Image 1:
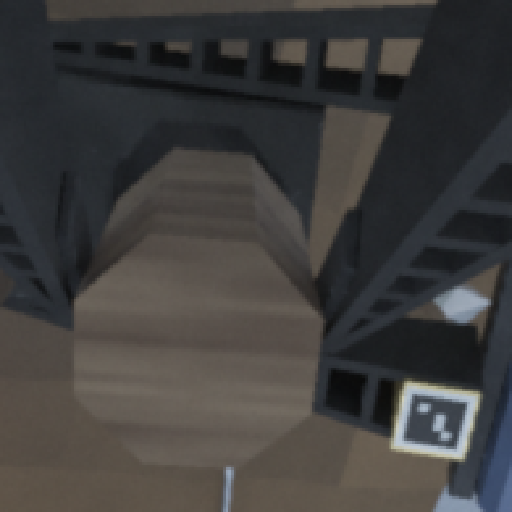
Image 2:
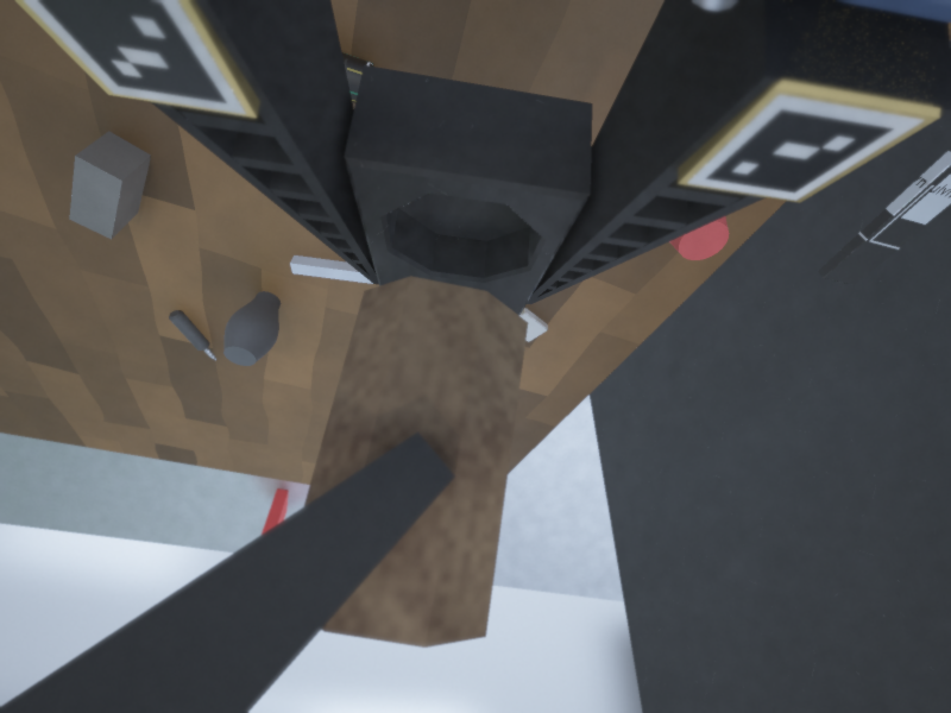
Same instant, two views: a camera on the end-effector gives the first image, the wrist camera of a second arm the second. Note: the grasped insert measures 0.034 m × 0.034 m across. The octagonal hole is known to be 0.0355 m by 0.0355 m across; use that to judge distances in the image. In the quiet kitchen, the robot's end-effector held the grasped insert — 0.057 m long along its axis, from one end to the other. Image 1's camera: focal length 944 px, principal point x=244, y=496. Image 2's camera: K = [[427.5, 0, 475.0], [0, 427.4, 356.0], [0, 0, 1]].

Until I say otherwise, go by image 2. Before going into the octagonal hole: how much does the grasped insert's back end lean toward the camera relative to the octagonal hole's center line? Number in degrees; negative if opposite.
3.3

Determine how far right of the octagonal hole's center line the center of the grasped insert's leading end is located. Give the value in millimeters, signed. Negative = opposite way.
-1.7

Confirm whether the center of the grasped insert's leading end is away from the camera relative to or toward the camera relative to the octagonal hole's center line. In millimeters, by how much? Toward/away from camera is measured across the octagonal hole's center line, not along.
4.1 mm toward

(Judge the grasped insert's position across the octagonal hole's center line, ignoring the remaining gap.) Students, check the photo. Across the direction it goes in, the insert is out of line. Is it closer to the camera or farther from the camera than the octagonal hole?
Closer

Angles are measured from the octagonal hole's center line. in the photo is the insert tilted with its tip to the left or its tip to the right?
right

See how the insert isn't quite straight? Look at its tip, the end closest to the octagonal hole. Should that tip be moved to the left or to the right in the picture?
Left
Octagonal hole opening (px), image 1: x=195, y=215
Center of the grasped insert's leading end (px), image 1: x=206, y=244
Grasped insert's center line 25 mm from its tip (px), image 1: x=202, y=286
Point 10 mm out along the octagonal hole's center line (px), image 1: x=190, y=231
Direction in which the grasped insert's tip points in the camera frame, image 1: [-0.01, -0.51, 0.86]
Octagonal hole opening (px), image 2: x=462, y=246
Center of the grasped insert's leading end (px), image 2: x=445, y=320
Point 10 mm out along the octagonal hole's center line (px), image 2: x=457, y=283
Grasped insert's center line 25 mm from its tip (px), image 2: x=422, y=433
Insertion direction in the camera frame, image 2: [0.10, -0.96, 0.27]
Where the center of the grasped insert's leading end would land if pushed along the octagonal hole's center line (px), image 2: x=456, y=236
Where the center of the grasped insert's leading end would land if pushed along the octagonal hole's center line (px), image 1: x=215, y=209

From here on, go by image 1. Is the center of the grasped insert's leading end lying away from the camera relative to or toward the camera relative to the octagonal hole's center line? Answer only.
Toward

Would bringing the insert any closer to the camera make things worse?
Yes
